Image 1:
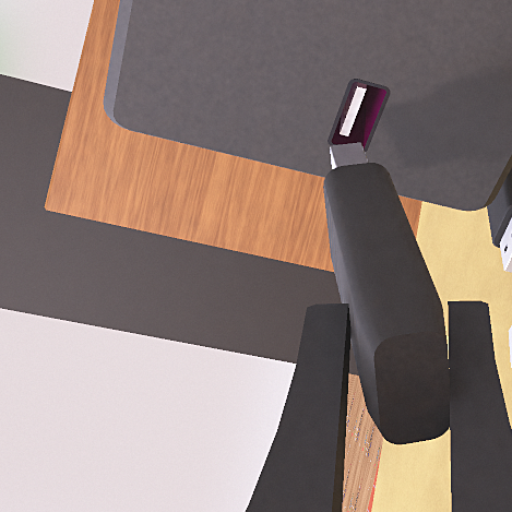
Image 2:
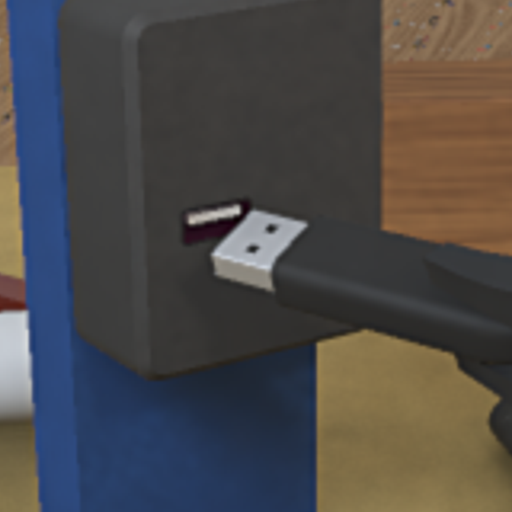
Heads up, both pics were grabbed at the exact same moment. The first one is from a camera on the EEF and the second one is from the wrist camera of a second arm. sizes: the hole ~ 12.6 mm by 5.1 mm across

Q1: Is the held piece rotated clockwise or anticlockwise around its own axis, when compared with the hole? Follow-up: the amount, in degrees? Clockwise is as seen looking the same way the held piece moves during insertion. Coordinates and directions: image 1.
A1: 20° anticlockwise
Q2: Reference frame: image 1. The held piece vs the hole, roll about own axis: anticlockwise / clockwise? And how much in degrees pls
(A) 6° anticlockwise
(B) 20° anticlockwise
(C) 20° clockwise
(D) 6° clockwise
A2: B
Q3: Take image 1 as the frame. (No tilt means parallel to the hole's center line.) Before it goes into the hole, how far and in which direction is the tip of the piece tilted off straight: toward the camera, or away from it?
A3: 22° away from the camera
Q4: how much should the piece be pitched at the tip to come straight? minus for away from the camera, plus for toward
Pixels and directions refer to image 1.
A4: +22°
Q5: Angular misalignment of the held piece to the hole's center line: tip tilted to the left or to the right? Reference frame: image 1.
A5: left
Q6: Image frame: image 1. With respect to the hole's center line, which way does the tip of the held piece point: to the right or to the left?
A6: left
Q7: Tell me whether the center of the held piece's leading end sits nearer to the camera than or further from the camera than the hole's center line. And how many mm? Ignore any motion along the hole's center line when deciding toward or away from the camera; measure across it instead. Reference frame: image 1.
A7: 3.2 mm further
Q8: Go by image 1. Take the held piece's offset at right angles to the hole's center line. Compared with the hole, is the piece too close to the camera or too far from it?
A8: Too far
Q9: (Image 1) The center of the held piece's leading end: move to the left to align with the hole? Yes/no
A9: no
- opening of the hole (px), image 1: [358, 117]
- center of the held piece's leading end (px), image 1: [349, 182]
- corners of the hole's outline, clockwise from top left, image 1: [353, 80], [387, 90], [363, 151], [330, 143]
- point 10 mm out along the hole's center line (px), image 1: [355, 162]
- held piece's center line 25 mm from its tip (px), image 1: [373, 260]
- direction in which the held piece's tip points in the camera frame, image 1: [-0.24, -0.42, 0.87]
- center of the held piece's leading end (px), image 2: [234, 242]
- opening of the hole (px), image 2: [217, 221]
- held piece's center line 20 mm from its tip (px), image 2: [342, 270]
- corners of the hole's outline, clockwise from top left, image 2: [183, 213], [249, 199], [250, 229], [184, 243]
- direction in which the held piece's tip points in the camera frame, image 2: [-0.78, -0.26, 0.58]
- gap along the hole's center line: 10.7 mm
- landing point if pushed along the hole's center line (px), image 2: [199, 225]
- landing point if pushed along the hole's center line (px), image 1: [352, 133]
